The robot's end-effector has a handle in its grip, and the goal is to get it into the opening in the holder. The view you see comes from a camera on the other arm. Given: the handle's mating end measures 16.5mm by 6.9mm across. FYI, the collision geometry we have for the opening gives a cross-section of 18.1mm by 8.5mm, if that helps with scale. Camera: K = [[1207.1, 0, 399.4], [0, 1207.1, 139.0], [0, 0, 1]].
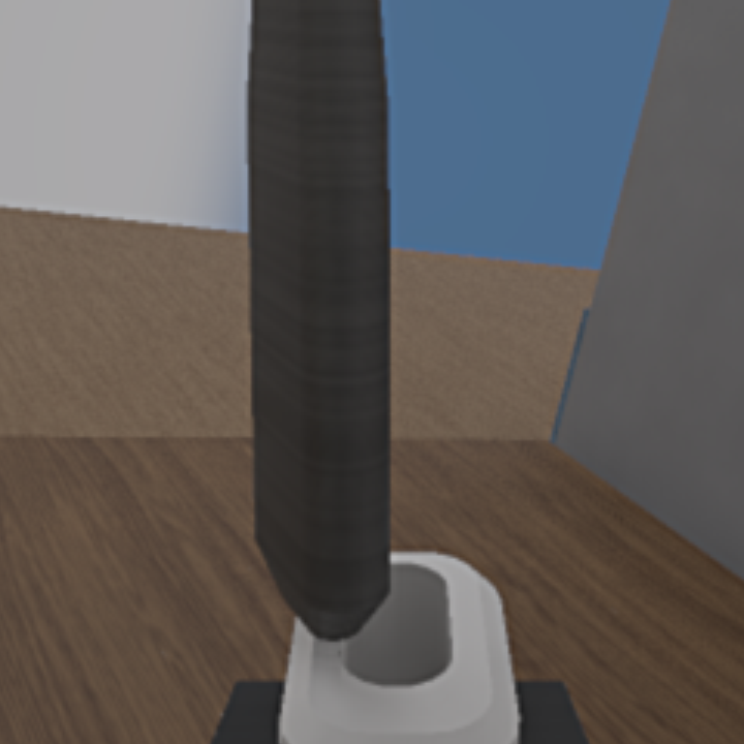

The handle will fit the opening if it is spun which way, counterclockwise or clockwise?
clockwise
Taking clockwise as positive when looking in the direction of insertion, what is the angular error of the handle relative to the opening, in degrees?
-26.6°
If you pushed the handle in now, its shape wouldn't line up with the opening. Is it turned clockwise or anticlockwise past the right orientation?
It's turned anticlockwise past it.
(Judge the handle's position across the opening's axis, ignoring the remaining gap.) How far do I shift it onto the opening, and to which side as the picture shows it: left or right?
6 mm to the right
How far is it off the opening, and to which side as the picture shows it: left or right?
6 mm to the left
